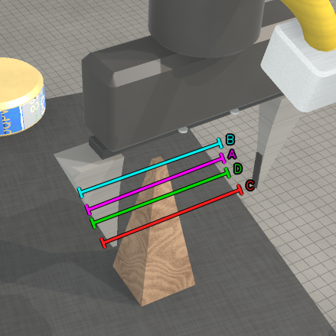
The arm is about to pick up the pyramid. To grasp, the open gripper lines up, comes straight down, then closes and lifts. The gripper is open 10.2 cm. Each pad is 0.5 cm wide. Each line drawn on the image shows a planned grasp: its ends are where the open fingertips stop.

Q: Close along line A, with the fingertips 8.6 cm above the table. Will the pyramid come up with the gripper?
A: Yes
